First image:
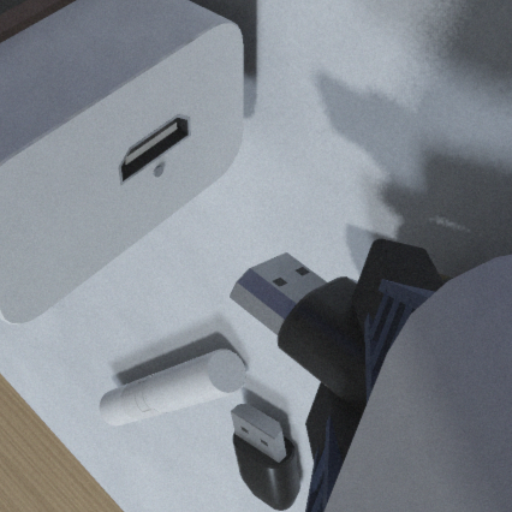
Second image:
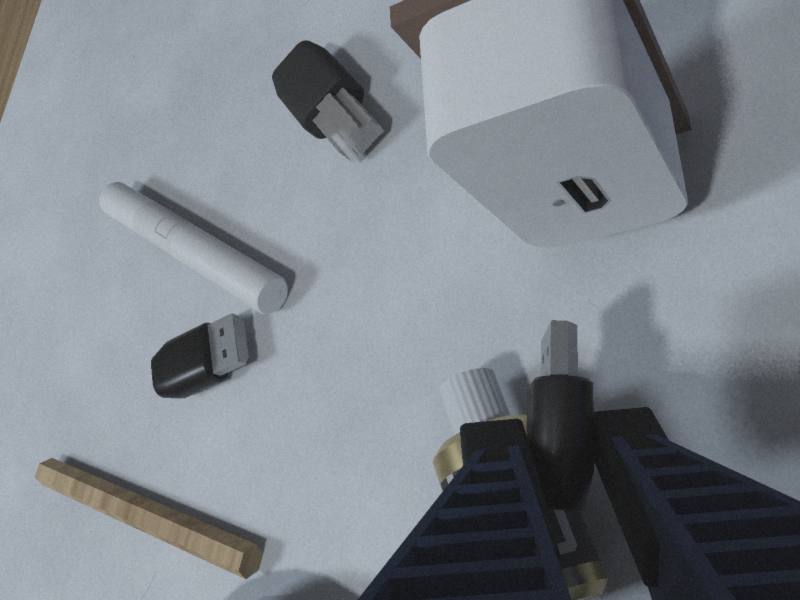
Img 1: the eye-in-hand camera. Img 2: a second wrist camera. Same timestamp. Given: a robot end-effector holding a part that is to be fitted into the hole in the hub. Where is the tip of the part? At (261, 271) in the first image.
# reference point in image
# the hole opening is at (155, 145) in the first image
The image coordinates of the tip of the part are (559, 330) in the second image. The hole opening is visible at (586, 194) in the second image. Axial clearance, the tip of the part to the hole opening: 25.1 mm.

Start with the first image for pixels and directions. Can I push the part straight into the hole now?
No. Swing the part's tail end 4.1° up in the image and 5.7° closer to the camera, pivoting on its tip. Turn it 26.5° counterclockwise, as seen from its tail end. Shift the part 0.007 m up in the image and 0.003 m closer to the camera. Then push it straight in.
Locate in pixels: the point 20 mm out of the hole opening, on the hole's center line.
(254, 206)
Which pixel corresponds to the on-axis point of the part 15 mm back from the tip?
(345, 335)
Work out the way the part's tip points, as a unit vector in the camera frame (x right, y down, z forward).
[-0.72, -0.54, 0.45]
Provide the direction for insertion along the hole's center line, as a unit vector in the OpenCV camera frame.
[-0.71, -0.45, 0.53]
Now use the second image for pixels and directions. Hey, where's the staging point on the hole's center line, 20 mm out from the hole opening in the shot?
(601, 300)
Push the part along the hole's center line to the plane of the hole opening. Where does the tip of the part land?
(543, 194)
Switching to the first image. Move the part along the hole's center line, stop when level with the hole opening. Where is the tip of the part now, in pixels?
(138, 190)
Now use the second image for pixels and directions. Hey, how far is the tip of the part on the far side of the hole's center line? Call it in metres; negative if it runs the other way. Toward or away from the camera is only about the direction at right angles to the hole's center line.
-0.002
